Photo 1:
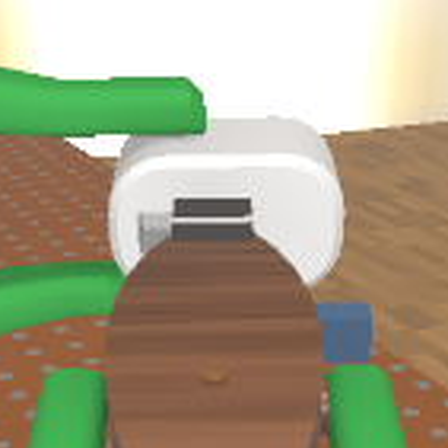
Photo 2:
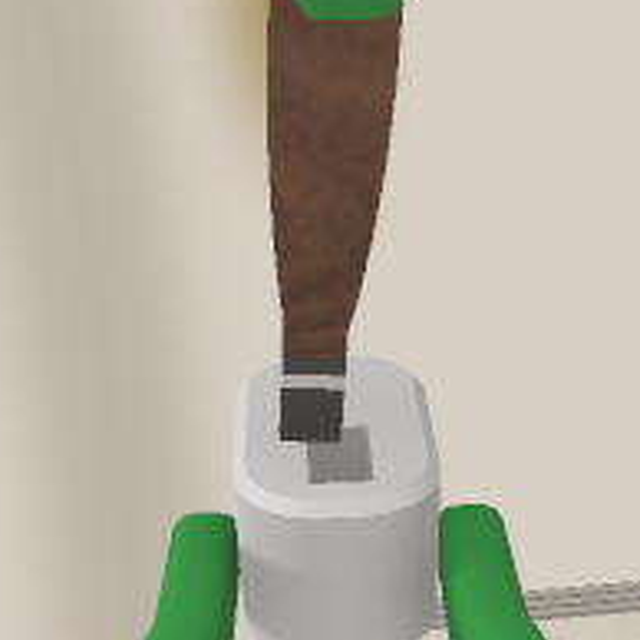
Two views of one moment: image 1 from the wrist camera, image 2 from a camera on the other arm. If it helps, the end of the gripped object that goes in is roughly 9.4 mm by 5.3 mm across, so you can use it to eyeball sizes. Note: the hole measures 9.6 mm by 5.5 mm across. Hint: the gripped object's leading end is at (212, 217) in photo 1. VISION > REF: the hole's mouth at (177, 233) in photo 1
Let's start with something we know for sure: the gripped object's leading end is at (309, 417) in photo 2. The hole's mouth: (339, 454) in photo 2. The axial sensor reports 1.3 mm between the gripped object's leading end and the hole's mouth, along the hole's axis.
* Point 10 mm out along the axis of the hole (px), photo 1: (175, 266)
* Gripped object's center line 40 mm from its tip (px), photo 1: (214, 410)
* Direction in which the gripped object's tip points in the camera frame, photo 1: [-0.01, -0.60, 0.80]
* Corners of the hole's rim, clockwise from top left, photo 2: (306, 428), (367, 426), (374, 481), (308, 484)
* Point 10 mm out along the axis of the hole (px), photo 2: (336, 347)
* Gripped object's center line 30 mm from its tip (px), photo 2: (326, 59)
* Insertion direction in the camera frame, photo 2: [0.03, 0.80, 0.60]
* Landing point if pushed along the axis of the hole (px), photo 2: (309, 430)
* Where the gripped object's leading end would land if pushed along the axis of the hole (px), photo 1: (212, 213)
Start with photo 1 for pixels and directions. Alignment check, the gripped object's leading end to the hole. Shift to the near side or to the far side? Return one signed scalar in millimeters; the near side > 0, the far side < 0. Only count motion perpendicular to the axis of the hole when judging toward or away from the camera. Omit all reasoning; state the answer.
-3
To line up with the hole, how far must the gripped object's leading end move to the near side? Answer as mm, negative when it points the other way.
-3
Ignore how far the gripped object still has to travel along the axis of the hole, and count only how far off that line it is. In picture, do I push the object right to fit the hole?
No
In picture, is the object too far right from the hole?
Yes
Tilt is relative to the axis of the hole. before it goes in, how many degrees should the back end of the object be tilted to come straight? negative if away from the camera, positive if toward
+5°
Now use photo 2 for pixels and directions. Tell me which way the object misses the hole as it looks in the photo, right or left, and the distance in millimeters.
Left, 3 millimeters
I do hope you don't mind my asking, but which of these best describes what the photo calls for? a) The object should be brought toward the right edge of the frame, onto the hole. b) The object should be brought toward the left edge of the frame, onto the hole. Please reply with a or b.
a
